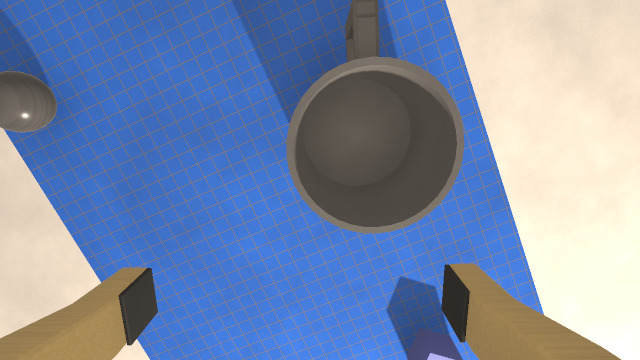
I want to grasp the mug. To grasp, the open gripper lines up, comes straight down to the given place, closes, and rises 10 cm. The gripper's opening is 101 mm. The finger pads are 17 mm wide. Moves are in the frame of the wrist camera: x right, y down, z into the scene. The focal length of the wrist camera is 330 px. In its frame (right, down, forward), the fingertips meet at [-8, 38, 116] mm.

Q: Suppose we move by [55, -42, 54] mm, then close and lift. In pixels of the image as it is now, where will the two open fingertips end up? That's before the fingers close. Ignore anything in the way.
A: [314, 174] and [511, 171]

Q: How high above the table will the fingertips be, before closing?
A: 78 mm

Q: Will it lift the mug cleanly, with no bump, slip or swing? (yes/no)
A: no
